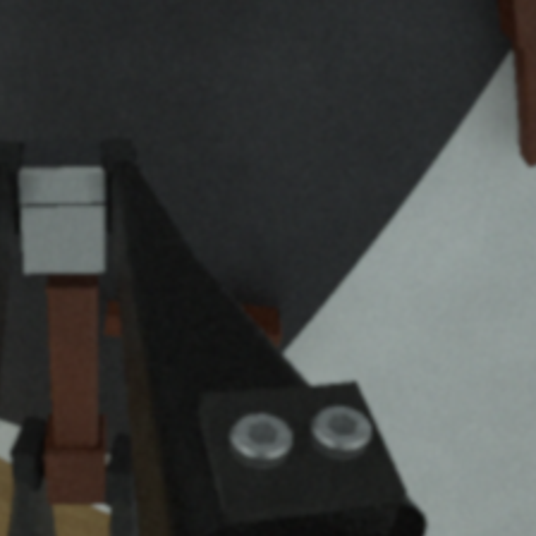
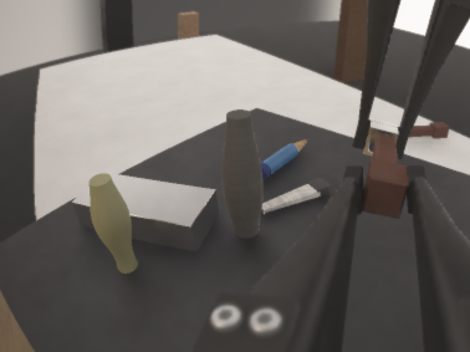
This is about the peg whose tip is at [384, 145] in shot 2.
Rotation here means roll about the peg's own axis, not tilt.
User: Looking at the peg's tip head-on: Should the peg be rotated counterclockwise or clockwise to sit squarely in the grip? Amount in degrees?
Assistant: 14° clockwise
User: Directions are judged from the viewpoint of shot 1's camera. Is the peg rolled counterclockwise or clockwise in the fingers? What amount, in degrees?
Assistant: 14° counterclockwise
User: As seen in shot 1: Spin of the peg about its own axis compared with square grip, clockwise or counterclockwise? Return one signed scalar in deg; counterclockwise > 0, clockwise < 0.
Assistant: 14
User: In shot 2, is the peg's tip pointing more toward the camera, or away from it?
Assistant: Away
